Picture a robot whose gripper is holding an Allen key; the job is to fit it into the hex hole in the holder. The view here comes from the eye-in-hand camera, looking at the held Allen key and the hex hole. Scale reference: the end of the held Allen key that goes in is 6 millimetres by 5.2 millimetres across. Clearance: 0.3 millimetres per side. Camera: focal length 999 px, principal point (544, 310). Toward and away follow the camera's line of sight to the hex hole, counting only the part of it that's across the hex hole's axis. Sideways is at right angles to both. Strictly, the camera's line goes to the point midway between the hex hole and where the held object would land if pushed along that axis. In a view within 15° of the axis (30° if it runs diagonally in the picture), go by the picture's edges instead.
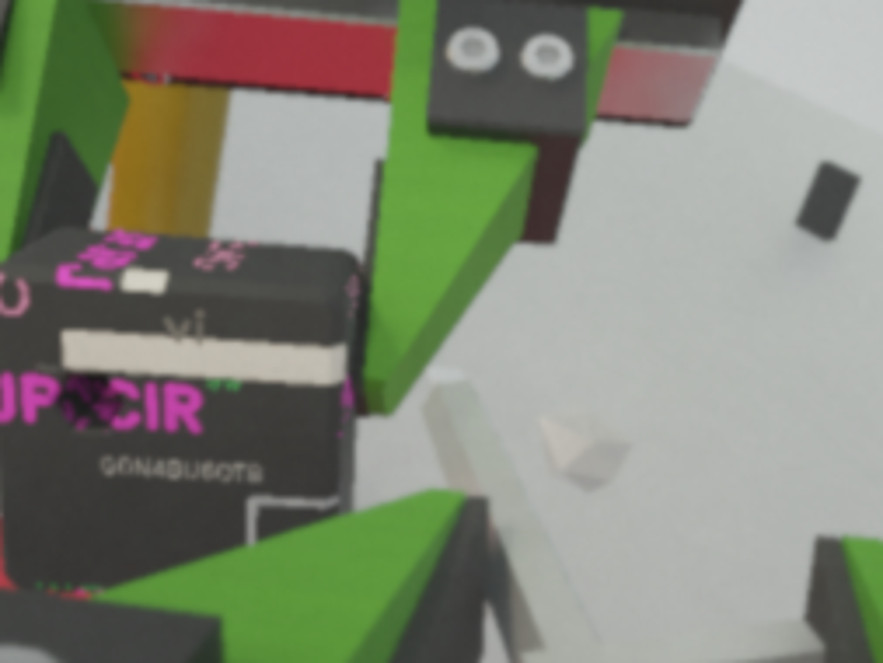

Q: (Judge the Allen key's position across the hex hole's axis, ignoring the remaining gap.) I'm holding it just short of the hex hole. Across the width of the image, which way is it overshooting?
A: To the right.
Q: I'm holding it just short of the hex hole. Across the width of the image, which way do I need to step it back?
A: To the left.
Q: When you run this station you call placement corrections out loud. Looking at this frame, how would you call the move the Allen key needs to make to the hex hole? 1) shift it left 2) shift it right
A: 1
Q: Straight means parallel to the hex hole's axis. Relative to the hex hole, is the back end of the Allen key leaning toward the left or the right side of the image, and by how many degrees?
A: Toward the right side, 10.8 degrees
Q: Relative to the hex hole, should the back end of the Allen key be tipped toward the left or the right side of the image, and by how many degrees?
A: Toward the left side, 10.8 degrees
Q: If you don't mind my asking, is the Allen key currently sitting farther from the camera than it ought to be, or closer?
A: closer
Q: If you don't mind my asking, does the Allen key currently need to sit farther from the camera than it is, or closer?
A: farther
